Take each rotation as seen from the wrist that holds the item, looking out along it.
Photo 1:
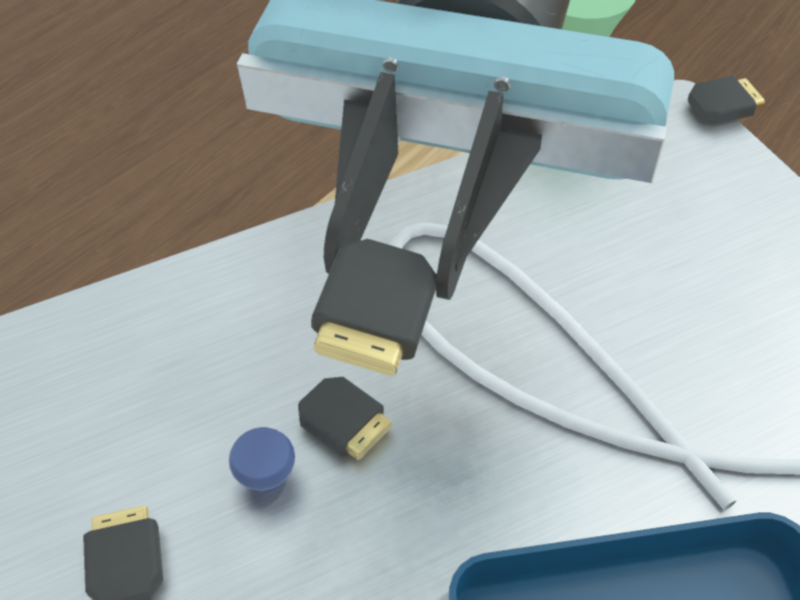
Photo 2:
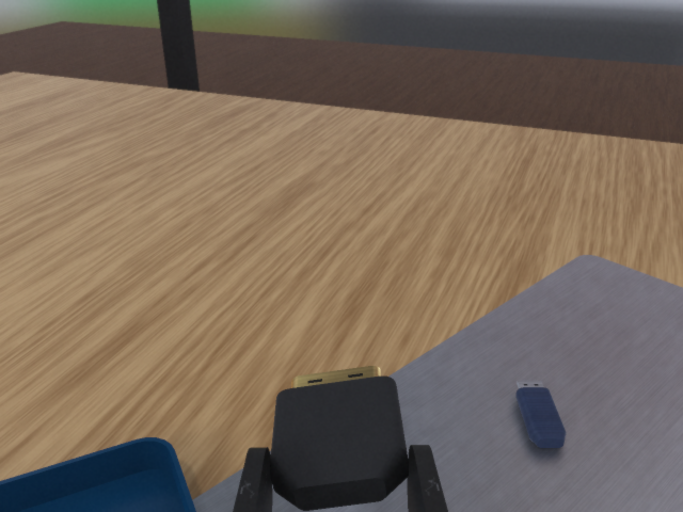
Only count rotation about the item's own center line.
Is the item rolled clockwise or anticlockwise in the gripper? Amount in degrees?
8 degrees anticlockwise

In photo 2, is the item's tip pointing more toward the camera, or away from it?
Away
